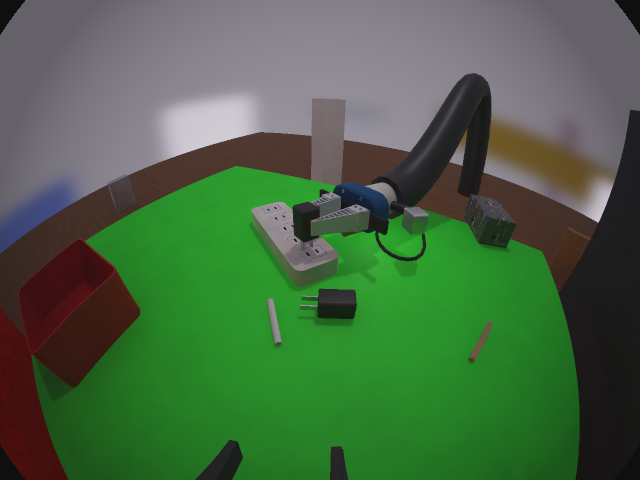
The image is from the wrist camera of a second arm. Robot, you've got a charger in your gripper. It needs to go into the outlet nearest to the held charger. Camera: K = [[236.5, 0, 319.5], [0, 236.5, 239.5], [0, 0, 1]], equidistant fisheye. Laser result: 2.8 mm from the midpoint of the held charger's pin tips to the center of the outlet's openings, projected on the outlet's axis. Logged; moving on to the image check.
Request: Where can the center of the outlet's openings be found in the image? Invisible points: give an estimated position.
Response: (312, 252)
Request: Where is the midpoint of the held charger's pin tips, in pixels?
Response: (306, 248)
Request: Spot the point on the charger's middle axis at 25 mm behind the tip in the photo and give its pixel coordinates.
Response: (306, 230)
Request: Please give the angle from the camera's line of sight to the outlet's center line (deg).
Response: 53
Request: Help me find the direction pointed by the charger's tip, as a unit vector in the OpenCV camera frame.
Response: [-0.01, 0.85, 0.52]
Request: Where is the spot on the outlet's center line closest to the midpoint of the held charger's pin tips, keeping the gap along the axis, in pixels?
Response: (312, 250)
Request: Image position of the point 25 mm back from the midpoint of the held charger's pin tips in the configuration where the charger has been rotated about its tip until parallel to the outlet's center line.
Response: (306, 231)
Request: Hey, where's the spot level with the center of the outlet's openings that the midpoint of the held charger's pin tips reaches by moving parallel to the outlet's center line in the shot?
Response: (306, 250)
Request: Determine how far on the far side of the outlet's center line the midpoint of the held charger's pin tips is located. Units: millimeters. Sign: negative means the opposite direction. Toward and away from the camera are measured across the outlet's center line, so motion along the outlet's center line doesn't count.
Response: 4.6
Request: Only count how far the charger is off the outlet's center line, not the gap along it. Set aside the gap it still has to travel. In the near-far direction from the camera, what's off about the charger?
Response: It's too far from the camera.
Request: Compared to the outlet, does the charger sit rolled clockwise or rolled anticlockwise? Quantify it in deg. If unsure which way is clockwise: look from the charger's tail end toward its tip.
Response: Unclear from this view: probably between 18 degrees clockwise and 16 degrees anticlockwise. A closer look or another angle would help.
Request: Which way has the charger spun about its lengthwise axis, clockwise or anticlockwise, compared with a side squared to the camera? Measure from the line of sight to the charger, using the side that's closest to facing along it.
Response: Anticlockwise
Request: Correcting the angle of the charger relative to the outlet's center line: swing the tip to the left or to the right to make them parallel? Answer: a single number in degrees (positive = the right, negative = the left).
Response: -1
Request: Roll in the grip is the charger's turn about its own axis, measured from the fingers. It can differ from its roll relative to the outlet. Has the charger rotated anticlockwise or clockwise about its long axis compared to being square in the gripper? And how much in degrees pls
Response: Unclear from this view: somewhere between 21 degrees clockwise and 12 degrees anticlockwise. A closer look or another angle would help.
